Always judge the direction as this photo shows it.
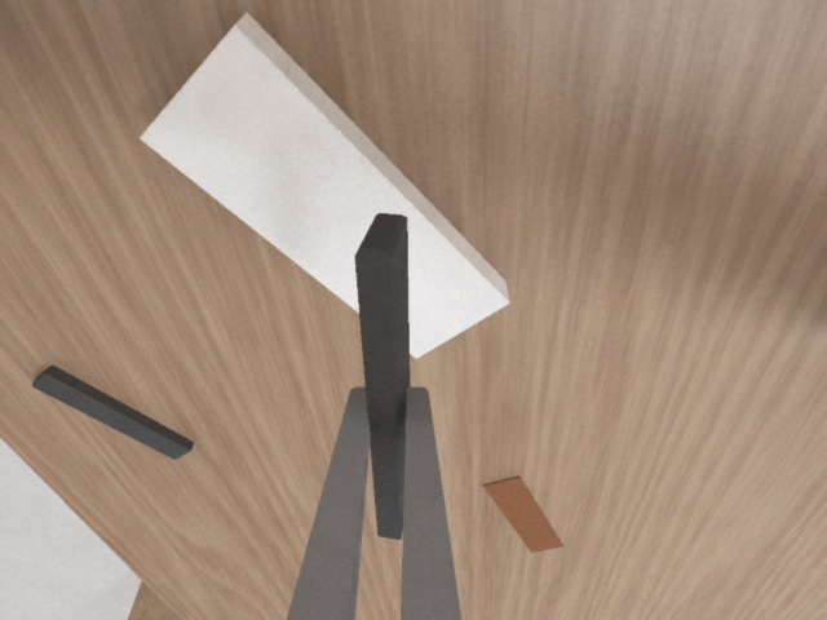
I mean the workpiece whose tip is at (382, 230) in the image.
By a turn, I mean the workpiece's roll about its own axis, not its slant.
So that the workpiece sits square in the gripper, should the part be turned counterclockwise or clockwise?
Counterclockwise
